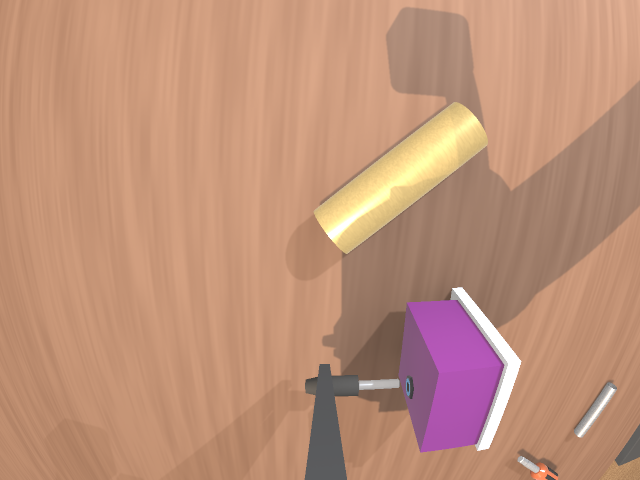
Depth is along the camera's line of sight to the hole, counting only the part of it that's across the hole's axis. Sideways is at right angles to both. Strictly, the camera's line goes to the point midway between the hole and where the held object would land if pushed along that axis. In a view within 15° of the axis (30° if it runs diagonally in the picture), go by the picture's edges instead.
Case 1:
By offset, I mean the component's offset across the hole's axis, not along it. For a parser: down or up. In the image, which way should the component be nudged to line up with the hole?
down
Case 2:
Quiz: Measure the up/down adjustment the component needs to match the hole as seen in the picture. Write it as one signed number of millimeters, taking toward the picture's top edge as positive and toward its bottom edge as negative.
-2 mm
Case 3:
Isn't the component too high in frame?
Yes
